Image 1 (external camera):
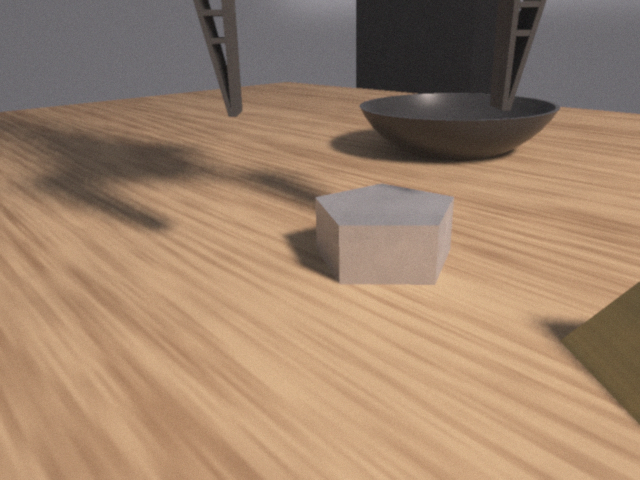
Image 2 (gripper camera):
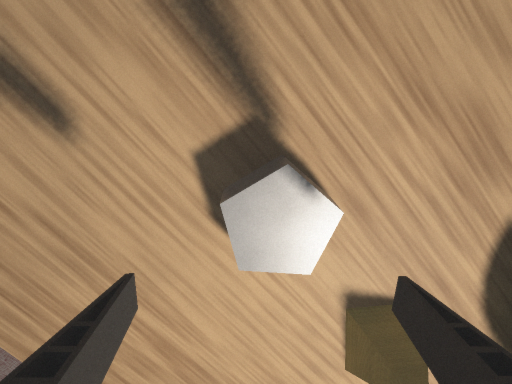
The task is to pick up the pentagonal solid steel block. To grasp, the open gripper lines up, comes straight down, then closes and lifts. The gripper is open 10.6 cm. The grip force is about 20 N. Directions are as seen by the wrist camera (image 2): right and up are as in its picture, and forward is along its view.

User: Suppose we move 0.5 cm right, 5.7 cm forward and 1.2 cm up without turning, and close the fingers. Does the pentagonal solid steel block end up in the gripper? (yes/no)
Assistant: yes
